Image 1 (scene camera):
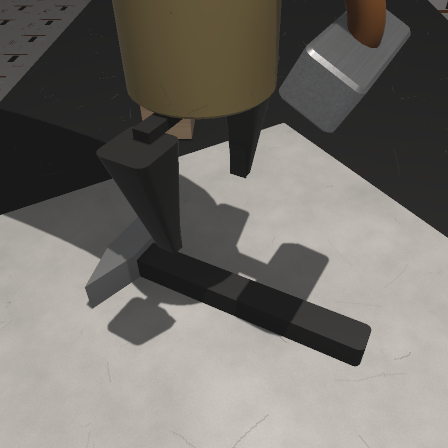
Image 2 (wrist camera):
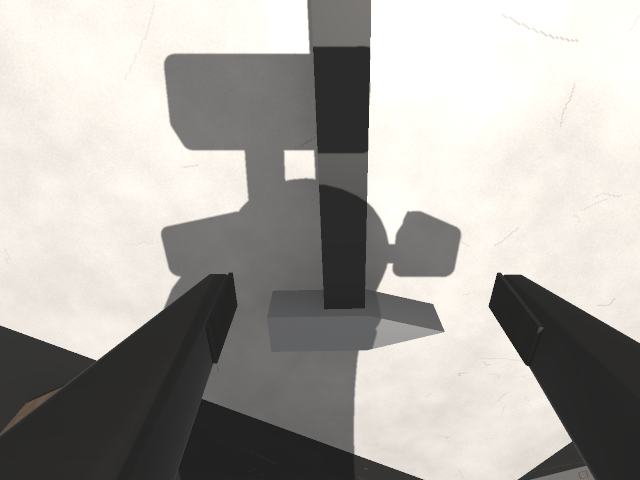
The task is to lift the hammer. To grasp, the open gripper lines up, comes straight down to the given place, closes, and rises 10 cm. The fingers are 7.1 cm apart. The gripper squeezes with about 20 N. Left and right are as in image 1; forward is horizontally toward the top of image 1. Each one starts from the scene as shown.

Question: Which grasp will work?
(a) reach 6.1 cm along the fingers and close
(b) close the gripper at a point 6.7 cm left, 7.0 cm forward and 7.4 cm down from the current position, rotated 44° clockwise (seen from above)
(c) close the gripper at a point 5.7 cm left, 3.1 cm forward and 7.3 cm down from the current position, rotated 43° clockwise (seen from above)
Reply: (c)

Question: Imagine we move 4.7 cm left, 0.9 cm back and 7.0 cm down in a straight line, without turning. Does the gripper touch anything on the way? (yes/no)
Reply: yes

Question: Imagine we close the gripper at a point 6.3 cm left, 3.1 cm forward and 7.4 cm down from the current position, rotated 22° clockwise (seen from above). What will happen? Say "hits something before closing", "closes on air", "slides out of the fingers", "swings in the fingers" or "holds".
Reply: hits something before closing

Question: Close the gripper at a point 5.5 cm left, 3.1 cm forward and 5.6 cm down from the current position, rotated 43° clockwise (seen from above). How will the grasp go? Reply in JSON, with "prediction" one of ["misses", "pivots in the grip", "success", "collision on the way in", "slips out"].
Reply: {"prediction": "misses"}

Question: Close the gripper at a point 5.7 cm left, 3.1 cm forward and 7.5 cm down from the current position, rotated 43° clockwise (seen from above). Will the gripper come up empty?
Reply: No

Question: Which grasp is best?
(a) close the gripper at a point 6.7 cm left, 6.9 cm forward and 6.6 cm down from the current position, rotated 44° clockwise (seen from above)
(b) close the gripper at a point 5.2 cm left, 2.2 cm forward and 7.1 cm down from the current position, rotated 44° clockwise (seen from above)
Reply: (b)

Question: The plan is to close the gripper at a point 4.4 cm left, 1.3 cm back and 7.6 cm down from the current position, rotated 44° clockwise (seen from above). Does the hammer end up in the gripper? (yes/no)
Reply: no
